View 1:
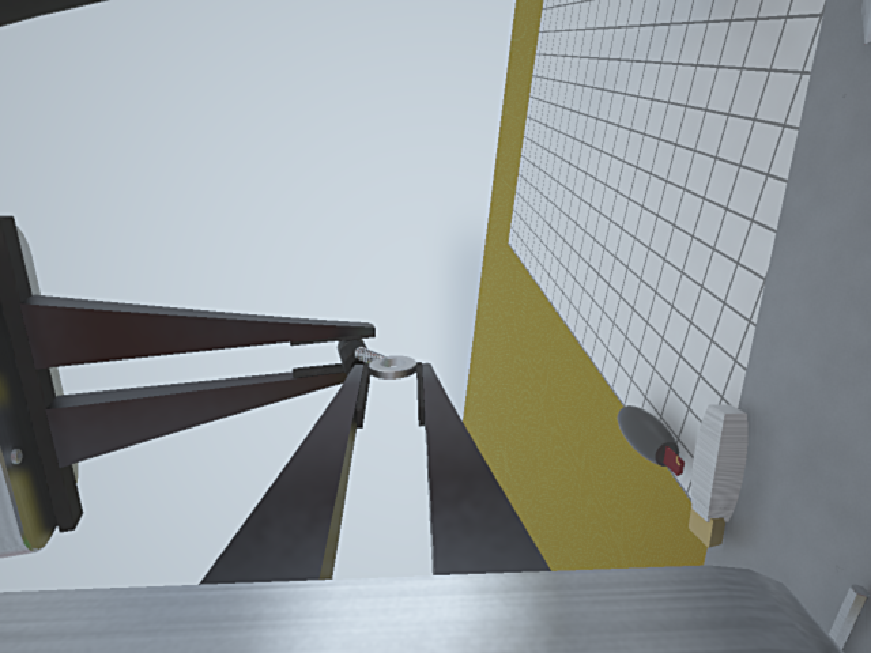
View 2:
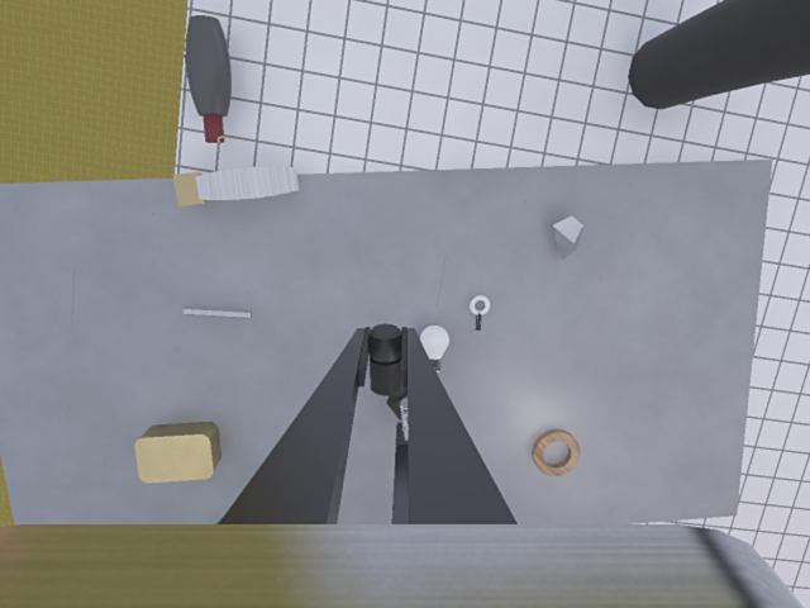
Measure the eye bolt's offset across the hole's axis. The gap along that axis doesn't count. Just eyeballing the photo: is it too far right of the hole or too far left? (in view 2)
It's too far right.
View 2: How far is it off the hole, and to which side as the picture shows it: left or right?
8 mm to the right
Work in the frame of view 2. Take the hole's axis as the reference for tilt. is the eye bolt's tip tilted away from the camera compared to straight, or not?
no
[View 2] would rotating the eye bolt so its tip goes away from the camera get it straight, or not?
yes
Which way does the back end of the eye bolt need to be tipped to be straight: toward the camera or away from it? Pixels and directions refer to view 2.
The back end needs to be tipped toward the camera.
